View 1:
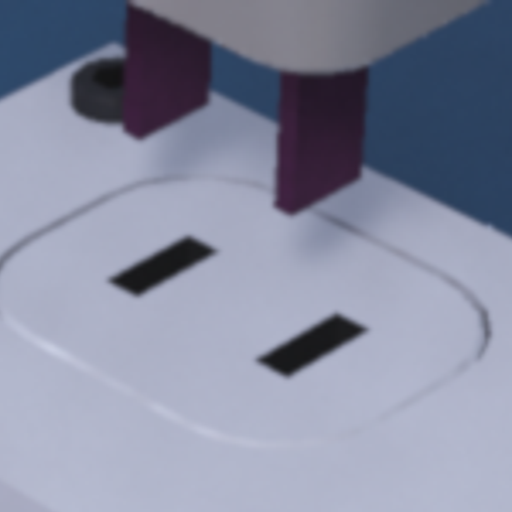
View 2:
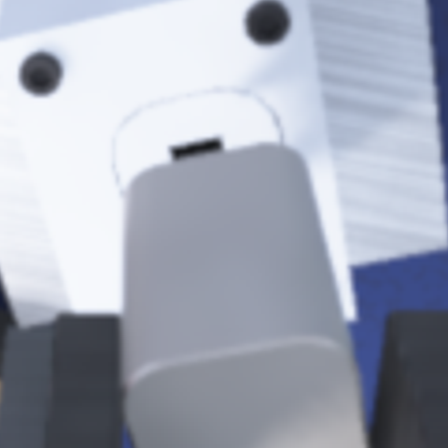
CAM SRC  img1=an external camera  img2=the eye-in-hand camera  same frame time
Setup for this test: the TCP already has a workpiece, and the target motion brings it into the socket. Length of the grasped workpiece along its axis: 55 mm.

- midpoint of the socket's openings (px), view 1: (236, 304)
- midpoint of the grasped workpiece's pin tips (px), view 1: (240, 160)
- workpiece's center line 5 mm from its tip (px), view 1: (244, 88)
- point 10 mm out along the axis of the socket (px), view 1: (242, 166)
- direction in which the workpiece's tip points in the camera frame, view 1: [0.03, 0.77, 0.64]
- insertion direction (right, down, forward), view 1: [0.02, 0.76, 0.64]
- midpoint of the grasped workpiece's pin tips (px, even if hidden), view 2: (223, 199)
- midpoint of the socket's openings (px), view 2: (205, 188)
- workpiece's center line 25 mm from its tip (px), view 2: (235, 303)
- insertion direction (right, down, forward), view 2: [0.05, -0.59, 0.80]
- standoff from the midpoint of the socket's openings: 8.3 mm
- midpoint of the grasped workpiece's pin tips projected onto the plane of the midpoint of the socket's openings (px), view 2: (219, 170)
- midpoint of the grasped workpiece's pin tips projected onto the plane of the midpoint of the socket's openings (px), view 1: (235, 274)
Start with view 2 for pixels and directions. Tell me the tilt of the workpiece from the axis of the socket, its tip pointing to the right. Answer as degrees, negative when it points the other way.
0
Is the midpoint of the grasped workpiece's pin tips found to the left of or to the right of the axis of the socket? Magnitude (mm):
2.3 mm right
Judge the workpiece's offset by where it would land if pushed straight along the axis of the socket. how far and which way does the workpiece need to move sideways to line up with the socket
2.3 mm left
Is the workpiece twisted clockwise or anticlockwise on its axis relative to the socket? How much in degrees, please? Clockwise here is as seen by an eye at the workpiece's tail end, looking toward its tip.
0 degrees
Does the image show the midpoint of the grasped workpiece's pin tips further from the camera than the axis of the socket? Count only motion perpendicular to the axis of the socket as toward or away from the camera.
no
